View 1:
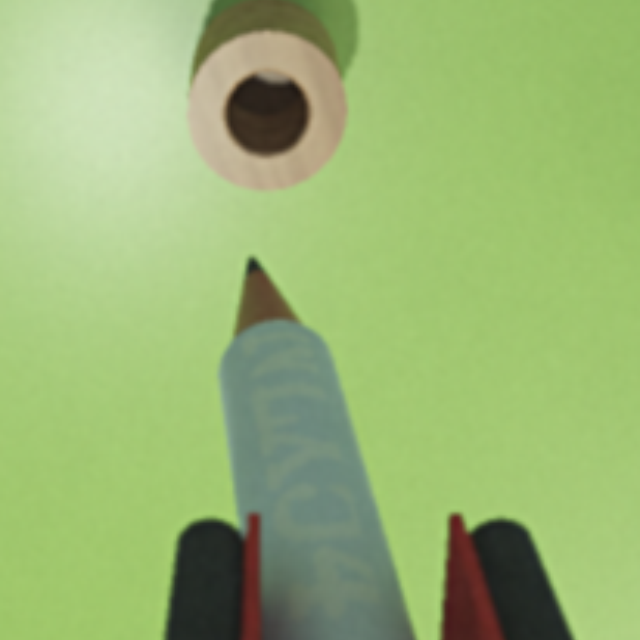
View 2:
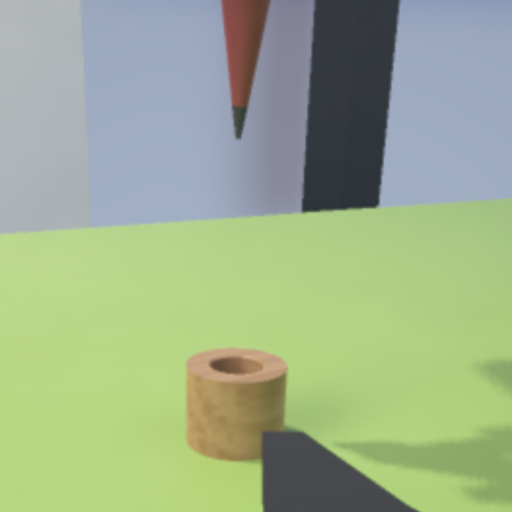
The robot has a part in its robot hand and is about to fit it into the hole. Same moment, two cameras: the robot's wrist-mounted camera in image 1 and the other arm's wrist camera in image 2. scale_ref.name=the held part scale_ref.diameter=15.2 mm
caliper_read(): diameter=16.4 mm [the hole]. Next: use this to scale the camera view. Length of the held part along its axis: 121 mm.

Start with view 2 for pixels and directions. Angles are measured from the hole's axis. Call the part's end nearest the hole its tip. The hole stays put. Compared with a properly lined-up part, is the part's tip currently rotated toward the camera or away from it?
The tip is rotated 5° away from the camera.
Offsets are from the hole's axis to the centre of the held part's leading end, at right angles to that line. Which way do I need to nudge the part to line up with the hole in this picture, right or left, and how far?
Right, 1.6 mm
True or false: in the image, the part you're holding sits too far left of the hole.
True
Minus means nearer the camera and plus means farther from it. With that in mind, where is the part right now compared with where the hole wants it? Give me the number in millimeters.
+3.2 mm
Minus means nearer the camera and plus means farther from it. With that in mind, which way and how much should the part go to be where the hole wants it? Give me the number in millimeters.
-3.2 mm
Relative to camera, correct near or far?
Near
